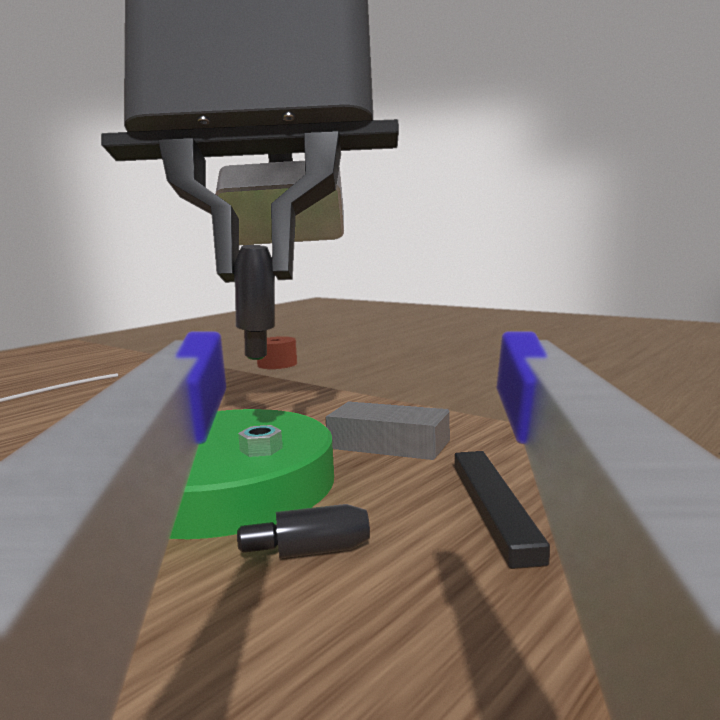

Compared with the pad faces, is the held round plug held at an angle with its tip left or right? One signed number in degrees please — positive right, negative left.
-5
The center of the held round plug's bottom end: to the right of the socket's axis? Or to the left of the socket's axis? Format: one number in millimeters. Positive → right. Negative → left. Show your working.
Tip at (255, 357), socket at (259, 431)
Gap along the axis ≈ 32.2 mm
Pushed straight in, it lands at (261, 430)
Its miss has a component of 1.9 px right
Scale that way ≈ 2.34 px/mm
Offset = 1.9 / 2.34 = 0.8 mm
So: 0.8
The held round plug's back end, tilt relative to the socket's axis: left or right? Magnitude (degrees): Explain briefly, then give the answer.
Tip at (255, 357)
30 mm back along its center line: (254, 287)
If it were straight, that would be at (250, 286)
The difference has a component of 4.8 px right
At about 2.46 px/mm, that's 4.8 / 2.46 = 2.0 mm
Its back end leans asin(2.0 / 30) = 4° that way, so its tip points left
So: 4° right
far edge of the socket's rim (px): (259, 427)
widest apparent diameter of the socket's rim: 23 px
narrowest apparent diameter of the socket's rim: 7 px
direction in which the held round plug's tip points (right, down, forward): [-0.04, 0.95, 0.31]
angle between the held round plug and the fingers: 26°
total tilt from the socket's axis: 8°
